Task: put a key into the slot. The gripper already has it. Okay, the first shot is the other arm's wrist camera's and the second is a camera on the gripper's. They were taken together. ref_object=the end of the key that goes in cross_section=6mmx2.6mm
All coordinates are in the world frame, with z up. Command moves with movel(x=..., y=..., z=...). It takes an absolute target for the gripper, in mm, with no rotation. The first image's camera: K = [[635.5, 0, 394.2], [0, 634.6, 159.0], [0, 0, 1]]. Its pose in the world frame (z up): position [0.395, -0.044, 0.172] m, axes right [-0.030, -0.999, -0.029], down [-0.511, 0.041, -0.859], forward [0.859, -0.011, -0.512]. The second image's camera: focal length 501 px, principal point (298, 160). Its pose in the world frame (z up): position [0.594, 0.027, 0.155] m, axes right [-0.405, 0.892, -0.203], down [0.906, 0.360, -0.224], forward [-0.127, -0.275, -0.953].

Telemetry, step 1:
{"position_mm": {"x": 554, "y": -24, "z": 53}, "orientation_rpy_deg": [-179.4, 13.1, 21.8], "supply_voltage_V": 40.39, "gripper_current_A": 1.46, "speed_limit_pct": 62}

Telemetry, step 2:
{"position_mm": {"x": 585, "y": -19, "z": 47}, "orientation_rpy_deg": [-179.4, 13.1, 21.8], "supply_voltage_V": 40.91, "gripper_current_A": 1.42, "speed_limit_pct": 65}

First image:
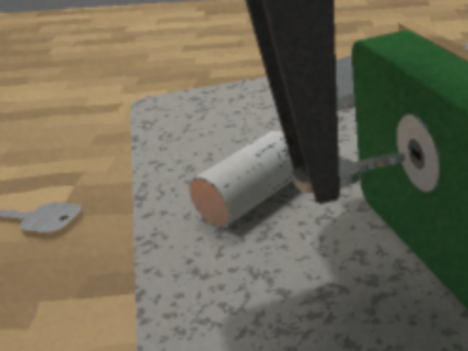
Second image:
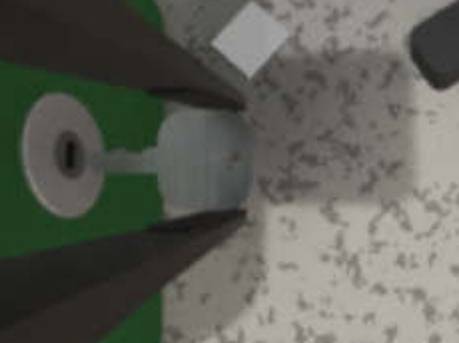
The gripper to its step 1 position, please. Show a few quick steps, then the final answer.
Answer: Now at {"x": 585, "y": -19, "z": 47}
Move by {"x": -31, "y": -5, "z": 6}
x: 585 - 31 = 554
y: -19 - 5 = -24
z: 47 + 6 = 53
Answer: movel(x=554, y=-24, z=53)
